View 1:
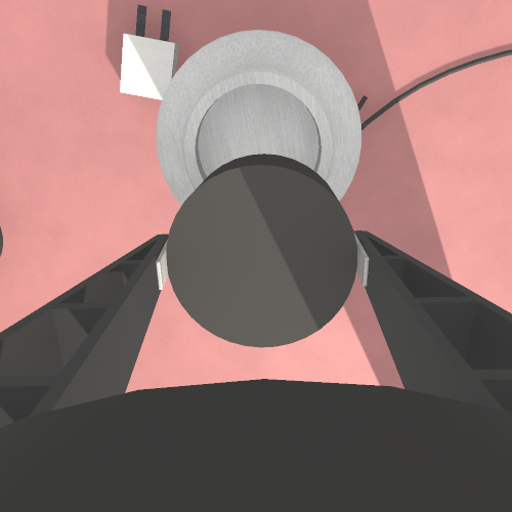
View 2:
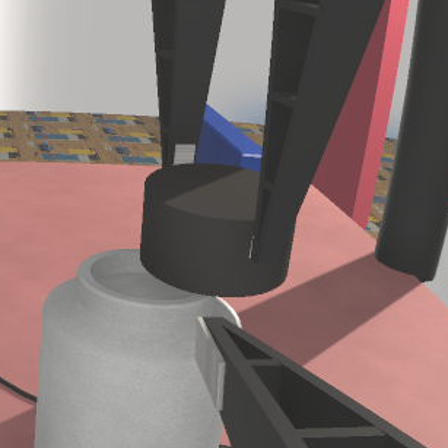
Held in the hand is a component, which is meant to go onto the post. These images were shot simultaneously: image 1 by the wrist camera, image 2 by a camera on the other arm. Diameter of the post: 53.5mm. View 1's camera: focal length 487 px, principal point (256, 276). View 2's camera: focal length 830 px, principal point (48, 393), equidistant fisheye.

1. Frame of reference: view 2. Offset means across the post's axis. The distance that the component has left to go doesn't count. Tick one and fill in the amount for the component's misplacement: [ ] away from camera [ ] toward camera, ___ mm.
Away from camera, 17.5 mm
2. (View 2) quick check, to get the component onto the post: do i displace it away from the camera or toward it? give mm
toward the camera, 17.5 mm
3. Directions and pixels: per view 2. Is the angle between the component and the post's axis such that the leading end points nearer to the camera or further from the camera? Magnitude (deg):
Further, 3°
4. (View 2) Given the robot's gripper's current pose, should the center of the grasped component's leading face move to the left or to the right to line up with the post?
Left
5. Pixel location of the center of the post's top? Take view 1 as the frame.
(258, 151)
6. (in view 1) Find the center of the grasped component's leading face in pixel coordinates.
(264, 236)
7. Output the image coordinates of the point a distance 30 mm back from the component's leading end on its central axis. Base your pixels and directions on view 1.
(261, 261)
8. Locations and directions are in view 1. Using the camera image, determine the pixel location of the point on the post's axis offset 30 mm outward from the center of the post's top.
(257, 168)
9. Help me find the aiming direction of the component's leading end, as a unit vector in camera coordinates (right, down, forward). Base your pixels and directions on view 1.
[0.05, -0.34, 0.94]
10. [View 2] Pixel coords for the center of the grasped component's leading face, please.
(213, 261)
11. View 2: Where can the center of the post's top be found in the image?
(147, 274)
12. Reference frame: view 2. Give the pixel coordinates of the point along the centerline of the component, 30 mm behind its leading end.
(222, 191)
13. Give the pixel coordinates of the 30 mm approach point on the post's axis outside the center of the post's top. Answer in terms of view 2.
(156, 199)
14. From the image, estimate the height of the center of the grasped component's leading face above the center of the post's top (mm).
2.1 mm
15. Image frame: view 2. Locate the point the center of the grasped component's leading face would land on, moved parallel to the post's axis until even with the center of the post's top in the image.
(213, 266)
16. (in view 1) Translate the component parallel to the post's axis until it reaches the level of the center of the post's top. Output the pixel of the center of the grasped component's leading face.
(264, 234)
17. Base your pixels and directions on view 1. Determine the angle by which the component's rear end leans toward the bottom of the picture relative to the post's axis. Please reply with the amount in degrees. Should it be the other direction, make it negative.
-3
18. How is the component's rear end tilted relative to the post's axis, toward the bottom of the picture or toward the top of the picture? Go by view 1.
Up
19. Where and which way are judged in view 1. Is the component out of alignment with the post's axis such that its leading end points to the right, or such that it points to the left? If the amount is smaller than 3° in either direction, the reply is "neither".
neither
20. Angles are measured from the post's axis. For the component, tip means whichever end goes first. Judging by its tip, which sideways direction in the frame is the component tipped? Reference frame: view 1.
Right
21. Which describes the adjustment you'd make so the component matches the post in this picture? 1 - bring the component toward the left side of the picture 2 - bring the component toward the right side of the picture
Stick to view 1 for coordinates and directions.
1
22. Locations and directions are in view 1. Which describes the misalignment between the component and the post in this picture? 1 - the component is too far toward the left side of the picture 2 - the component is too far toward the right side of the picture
2
